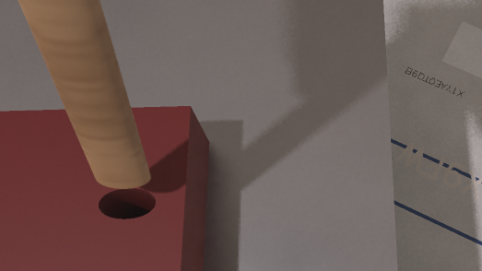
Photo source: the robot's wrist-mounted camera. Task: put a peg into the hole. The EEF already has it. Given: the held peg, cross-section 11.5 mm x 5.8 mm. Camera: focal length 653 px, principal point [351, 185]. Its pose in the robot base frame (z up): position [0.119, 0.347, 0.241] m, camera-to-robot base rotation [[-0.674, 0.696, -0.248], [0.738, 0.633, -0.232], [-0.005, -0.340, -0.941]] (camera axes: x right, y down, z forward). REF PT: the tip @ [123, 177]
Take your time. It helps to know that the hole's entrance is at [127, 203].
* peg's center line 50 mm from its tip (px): [60, 4]
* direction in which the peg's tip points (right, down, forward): [-0.12, 0.50, 0.86]
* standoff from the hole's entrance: 11.2 mm
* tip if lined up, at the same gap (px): [109, 187]
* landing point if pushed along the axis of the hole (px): [139, 194]

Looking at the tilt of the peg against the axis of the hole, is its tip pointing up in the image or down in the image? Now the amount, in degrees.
down, 10°

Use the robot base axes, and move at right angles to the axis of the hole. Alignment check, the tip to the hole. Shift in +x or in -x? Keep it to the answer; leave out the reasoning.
+x

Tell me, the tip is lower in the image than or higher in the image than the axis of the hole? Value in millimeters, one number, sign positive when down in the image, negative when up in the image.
-2.3

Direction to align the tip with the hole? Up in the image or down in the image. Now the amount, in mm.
down, 2.3 mm

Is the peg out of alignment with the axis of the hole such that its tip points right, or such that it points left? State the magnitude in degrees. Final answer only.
left, 7°

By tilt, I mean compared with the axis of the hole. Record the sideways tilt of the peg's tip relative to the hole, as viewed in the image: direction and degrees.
Left, 7°

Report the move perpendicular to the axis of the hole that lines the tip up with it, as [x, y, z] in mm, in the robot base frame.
[3.4, -0.4, 0.0]

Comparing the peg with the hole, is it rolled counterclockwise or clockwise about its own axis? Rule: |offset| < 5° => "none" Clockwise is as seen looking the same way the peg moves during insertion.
none

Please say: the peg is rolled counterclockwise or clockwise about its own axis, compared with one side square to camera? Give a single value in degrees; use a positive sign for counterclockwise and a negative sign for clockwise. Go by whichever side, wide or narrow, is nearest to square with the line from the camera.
-24

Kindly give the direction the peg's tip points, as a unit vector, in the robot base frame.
[0.21, 0.03, -0.98]
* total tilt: 12°
